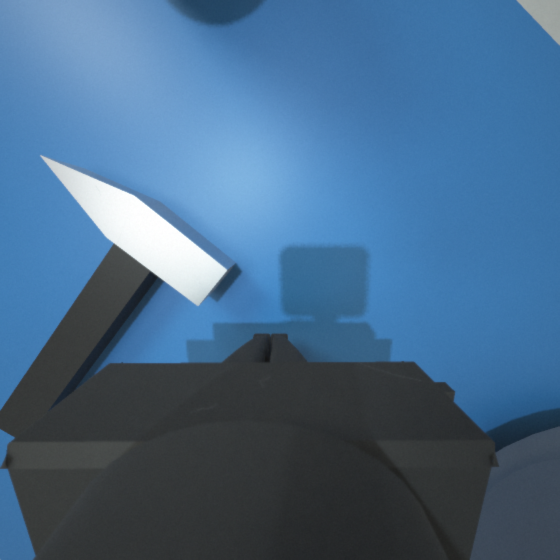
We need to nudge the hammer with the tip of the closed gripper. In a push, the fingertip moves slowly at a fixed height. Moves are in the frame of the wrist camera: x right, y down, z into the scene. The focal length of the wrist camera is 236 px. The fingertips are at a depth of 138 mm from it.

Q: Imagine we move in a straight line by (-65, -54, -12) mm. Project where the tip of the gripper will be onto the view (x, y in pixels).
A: (149, 244)

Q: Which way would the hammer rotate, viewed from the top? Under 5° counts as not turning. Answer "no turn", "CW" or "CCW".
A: no turn
